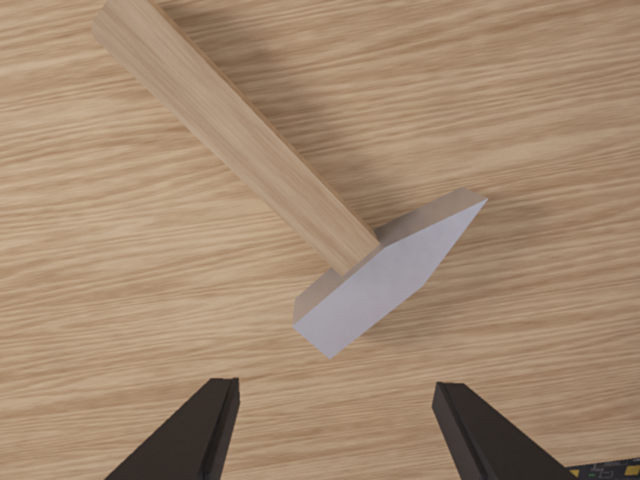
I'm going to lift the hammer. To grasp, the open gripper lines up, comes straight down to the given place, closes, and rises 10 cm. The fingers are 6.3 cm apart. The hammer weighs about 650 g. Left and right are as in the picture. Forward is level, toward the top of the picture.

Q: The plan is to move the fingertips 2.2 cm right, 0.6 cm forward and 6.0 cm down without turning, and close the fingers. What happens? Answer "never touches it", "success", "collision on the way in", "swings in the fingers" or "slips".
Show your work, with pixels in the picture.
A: Open fingertips: (310, 286) and (439, 289)
Their height above the table: 3.4 cm
Way in: clear.
Between the pads: nothing. They close 0.5 cm short of it.
Answer: never touches it
